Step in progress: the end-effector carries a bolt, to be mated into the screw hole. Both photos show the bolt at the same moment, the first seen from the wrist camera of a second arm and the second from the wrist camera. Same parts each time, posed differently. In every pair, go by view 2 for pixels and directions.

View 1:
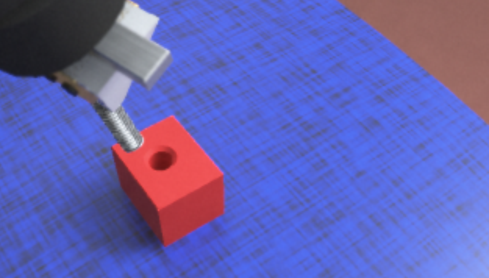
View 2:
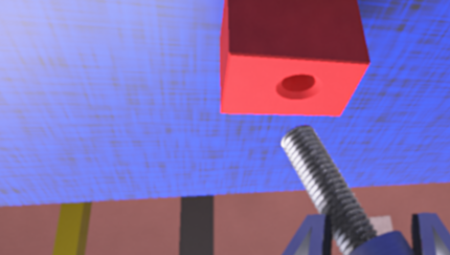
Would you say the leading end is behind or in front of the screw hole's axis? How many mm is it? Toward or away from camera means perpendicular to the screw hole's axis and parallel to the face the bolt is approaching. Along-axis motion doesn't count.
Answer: in front, 15 mm
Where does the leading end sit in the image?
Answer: (297, 136)
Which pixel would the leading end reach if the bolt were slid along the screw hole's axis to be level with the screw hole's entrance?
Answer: (289, 61)

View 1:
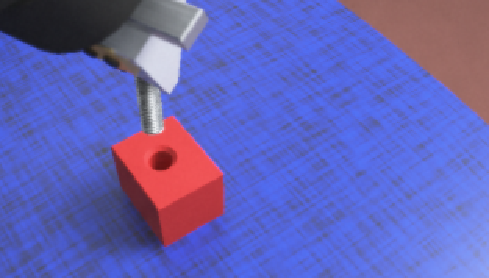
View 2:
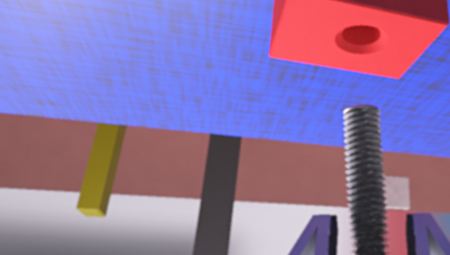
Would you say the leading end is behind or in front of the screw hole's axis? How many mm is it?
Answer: in front, 2 mm
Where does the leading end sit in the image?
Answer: (361, 110)
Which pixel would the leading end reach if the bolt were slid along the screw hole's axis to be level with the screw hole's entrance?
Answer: (361, 37)

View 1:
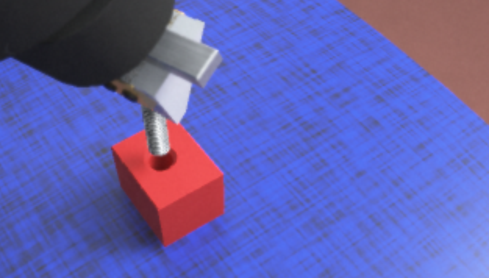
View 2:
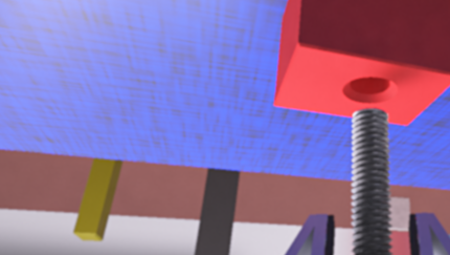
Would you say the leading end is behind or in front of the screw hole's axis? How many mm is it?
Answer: 0 mm
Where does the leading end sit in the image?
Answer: (370, 114)
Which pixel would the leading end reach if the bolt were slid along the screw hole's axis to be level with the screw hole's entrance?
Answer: (370, 90)

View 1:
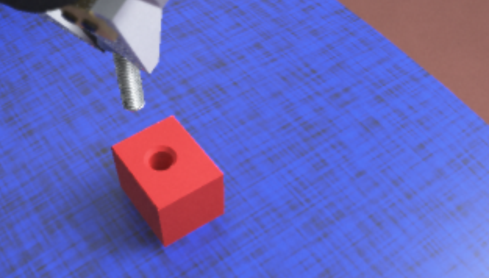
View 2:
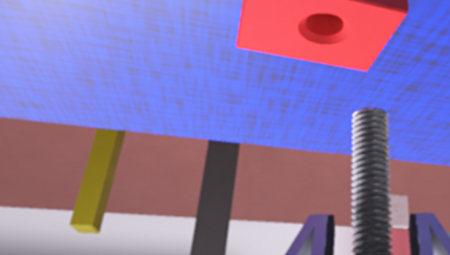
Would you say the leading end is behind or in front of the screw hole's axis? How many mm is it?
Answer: behind, 1 mm
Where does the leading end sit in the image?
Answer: (370, 114)
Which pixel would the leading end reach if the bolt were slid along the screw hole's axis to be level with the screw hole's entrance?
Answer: (369, 33)

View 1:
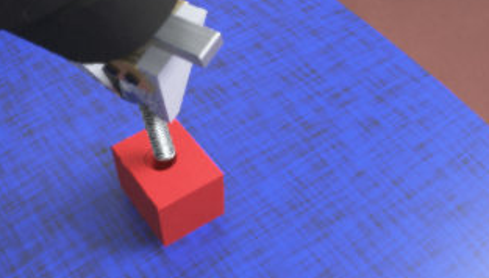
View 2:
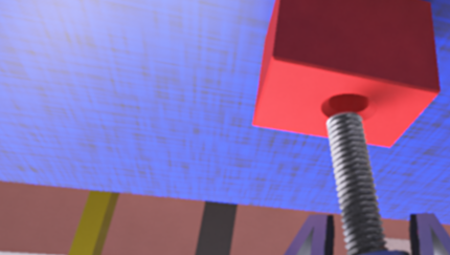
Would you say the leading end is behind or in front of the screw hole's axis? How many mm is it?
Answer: behind, 2 mm
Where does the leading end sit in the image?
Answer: (344, 120)
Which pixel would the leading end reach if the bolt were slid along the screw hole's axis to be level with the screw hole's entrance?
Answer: (344, 112)

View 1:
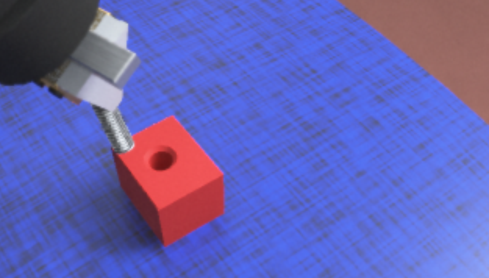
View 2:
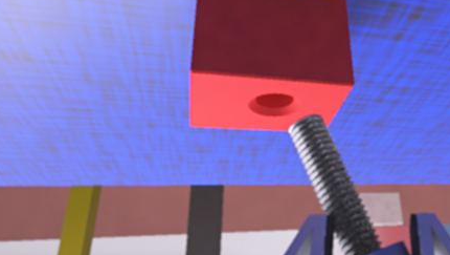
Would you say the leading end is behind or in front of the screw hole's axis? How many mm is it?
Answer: in front, 12 mm
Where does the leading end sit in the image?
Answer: (305, 123)
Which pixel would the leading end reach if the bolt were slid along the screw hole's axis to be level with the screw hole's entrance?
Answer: (304, 84)
